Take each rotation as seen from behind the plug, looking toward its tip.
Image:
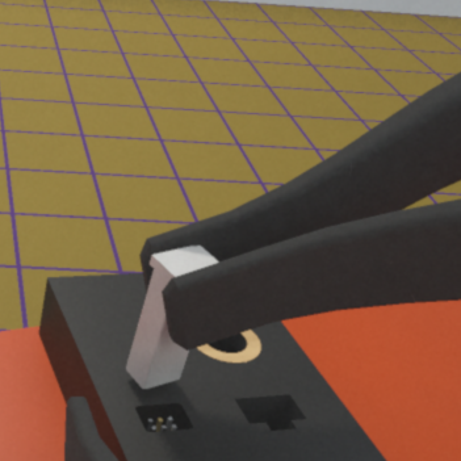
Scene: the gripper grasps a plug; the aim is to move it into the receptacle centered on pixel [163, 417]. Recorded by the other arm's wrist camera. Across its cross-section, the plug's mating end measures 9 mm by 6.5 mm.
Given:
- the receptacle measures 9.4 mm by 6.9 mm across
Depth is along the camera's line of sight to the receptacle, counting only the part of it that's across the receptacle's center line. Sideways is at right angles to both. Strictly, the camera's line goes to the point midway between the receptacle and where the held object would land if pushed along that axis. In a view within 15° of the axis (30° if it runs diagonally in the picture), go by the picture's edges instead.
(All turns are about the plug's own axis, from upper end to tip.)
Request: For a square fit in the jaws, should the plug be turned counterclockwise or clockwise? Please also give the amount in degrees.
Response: Clockwise, 15.5°
